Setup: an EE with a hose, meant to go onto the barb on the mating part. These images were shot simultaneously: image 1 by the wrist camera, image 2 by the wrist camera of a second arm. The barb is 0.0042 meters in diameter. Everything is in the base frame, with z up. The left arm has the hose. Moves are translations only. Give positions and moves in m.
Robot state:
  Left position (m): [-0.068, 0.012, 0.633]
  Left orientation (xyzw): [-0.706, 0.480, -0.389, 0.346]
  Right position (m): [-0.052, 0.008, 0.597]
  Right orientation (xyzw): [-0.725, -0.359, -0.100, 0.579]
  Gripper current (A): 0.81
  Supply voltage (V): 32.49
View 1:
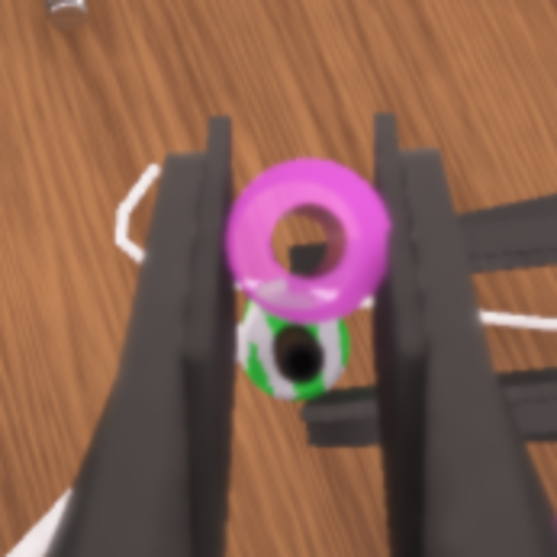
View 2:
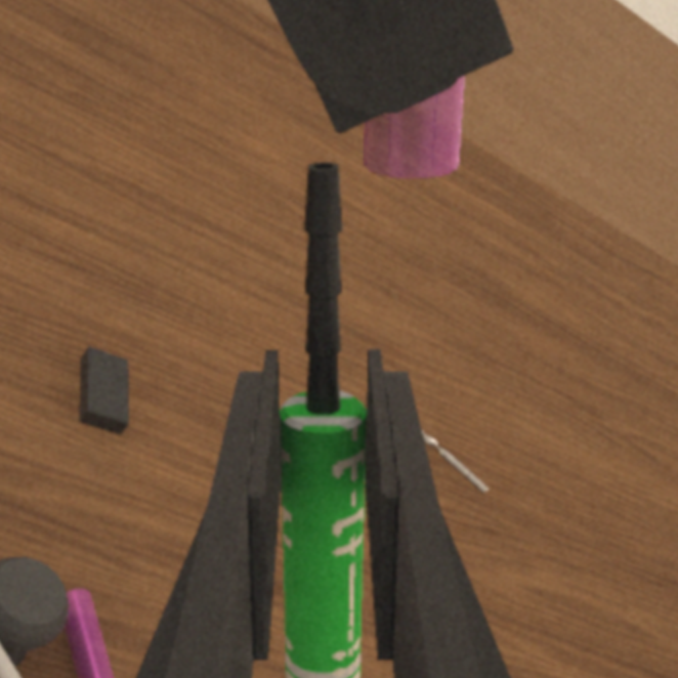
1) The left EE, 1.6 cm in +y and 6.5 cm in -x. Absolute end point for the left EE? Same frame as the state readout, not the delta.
[-0.133, 0.028, 0.633]
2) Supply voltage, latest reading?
32.49 V
